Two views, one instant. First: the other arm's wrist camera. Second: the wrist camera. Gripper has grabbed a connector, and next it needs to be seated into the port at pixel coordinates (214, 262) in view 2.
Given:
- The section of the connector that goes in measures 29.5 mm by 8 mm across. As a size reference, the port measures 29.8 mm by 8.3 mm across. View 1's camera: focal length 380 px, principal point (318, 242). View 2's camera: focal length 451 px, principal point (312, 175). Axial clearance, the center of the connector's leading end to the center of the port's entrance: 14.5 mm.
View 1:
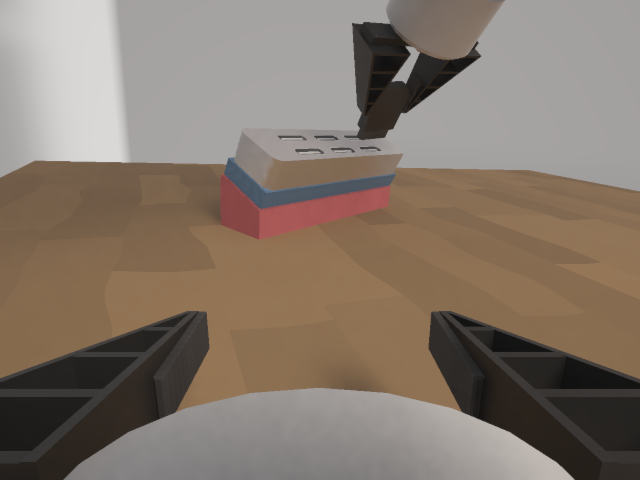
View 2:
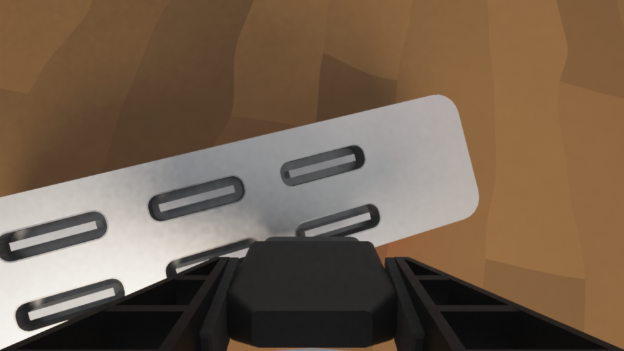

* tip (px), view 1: (371, 136)
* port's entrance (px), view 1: (343, 150)
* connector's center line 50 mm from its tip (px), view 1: (394, 84)
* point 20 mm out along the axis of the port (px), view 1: (353, 128)
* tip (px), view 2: (311, 249)
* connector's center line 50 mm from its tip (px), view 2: (311, 329)
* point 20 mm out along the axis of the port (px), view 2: (215, 272)
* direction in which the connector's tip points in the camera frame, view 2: [0.00, -0.14, 0.99]
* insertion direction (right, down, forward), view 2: [-0.23, 0.04, 0.97]
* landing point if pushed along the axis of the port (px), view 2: (302, 244)
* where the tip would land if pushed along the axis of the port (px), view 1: (364, 150)

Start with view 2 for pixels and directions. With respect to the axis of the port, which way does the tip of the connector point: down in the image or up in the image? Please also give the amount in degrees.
up, 10°

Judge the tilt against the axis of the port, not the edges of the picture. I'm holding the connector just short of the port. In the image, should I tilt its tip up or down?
Down

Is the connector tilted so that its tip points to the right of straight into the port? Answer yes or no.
yes

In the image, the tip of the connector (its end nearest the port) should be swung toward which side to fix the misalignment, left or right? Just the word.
left

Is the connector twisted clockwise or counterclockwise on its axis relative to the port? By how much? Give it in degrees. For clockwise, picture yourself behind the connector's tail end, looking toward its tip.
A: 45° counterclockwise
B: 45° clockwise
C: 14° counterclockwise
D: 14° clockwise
D

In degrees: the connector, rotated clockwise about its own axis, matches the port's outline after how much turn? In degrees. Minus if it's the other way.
-14

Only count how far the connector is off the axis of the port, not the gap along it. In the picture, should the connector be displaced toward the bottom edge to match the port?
Yes

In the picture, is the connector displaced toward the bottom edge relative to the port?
No
